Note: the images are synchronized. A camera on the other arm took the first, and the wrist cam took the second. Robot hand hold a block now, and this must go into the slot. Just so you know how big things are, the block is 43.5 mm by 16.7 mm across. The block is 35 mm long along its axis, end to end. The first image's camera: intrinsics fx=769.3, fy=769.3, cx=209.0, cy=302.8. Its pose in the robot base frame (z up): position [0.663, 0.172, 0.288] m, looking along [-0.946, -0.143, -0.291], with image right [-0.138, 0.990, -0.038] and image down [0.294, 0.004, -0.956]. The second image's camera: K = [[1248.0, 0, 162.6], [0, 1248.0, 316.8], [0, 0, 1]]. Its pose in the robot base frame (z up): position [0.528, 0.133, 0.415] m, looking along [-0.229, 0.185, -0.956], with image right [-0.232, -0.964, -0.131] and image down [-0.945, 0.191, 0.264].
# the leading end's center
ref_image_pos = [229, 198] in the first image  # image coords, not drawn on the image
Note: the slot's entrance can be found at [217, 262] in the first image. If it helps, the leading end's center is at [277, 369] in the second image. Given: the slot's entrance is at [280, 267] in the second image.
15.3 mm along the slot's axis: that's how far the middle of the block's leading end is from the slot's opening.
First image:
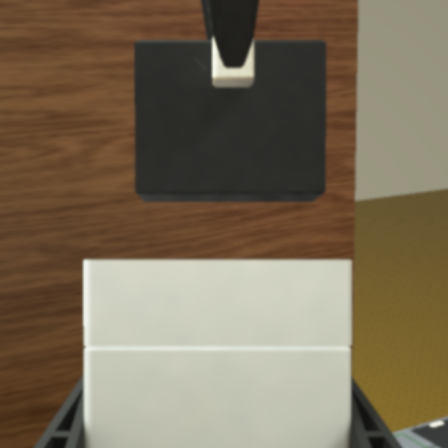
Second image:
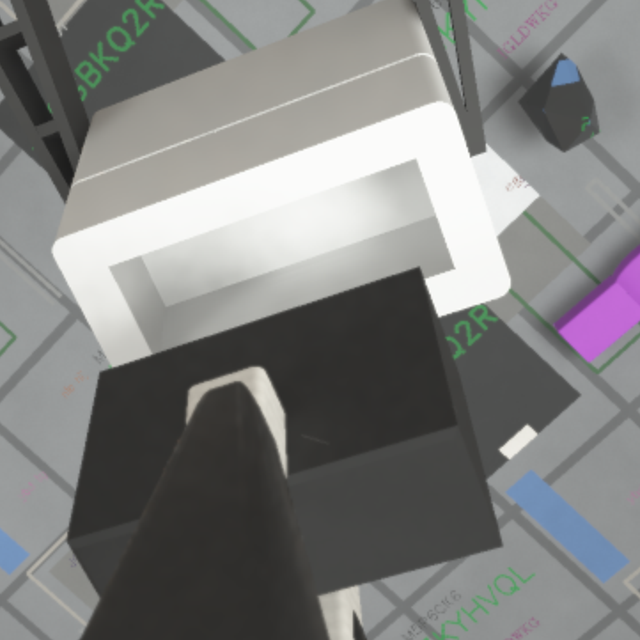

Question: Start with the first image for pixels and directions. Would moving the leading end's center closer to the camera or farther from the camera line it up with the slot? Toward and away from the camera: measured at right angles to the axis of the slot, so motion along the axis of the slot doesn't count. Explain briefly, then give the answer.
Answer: The first image: leading end at [229, 198], slot at [217, 262]
The second image: leading end at [277, 369], slot at [280, 267]
Let g be the gap along the axis, d the offset away from the first image's camera, and s the offset to the right in the first image
s ≈ 2.9 mm
In the first image it looks 15.1 mm out along the axis: 1.0 g - 0.03 d = 15.1
In the second image it looks 13.2 mm out along the axis: 0.47 g + 0.84 d + 0.27 s = 13.2
Solving: g = 15.3 mm, d = 6.2 mm
=> closer
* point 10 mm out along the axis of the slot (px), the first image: [217, 218]
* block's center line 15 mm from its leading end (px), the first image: [229, 135]
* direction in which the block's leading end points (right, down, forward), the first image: [0.00, 1.00, 0.03]
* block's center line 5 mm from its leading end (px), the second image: [277, 390]
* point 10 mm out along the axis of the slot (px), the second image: [281, 303]
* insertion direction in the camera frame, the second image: [0.06, -0.51, 0.86]
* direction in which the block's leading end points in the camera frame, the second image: [0.06, -0.51, 0.86]
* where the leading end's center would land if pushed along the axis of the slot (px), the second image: [275, 310]
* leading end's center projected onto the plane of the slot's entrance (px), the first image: [229, 262]

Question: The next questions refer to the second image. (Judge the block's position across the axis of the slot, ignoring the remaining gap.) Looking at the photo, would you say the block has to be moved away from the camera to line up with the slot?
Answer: No

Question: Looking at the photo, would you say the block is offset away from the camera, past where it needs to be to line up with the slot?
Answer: Yes

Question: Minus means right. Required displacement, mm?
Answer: -0.8 mm

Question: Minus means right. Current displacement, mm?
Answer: 0.8 mm
